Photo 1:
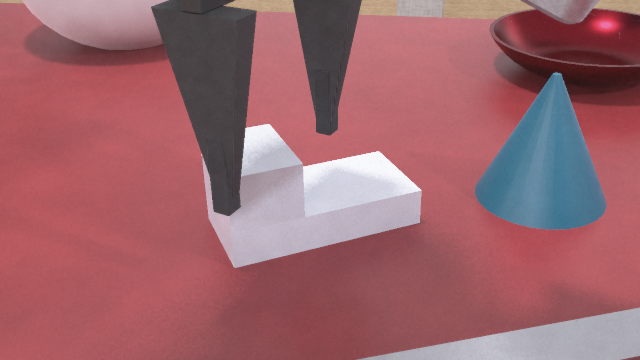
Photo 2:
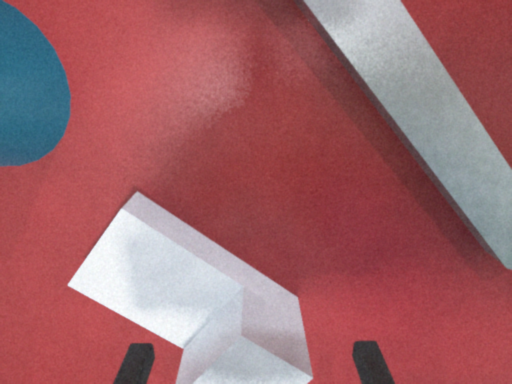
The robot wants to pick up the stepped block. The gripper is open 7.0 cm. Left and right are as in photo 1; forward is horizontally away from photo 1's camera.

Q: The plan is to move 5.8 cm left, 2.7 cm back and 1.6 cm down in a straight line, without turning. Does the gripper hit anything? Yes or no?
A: Yes
